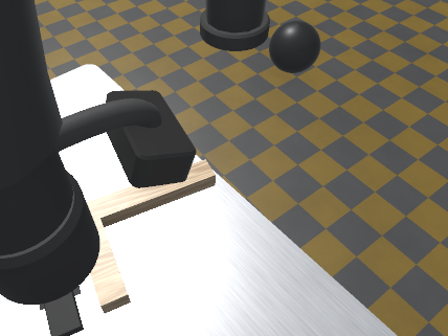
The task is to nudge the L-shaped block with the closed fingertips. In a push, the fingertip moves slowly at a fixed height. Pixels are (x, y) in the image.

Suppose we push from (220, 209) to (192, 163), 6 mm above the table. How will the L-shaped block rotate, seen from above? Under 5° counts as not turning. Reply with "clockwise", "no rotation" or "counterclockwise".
counterclockwise
